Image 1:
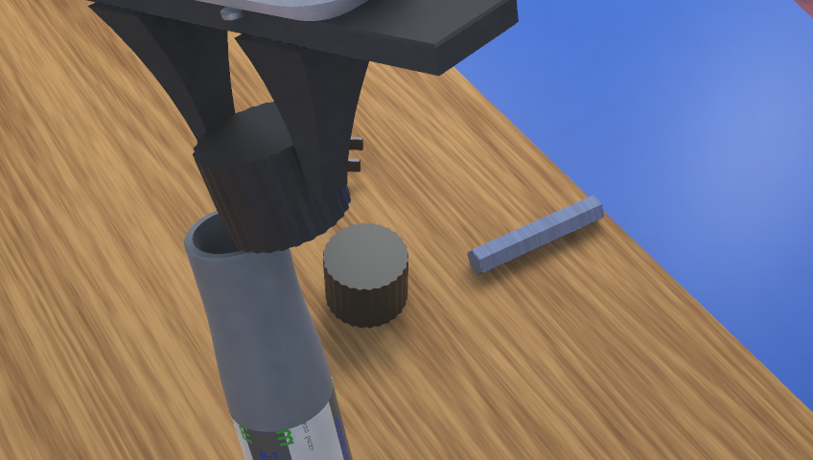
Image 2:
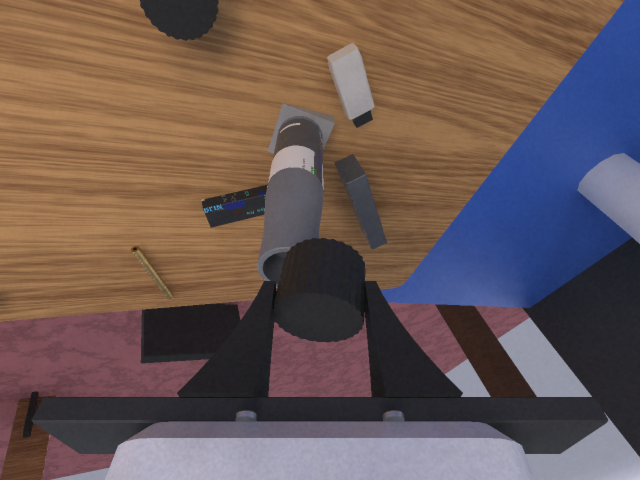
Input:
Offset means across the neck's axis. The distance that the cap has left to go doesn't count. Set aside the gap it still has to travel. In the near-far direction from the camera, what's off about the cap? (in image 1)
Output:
It's too near the camera.
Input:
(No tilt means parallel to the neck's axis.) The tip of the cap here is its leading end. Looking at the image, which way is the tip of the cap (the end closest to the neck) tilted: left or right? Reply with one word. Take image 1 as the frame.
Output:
right
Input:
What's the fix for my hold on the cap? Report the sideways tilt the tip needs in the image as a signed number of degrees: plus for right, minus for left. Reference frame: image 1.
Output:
-6.5°
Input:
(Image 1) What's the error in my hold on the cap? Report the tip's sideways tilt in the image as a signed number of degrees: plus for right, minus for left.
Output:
6.5°
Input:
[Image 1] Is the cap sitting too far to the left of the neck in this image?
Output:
No
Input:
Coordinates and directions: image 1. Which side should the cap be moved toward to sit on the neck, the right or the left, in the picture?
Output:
left
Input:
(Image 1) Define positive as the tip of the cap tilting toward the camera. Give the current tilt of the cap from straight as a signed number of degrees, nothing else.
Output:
3.1
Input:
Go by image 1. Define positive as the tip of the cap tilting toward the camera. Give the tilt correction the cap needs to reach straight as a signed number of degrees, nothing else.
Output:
-3.1
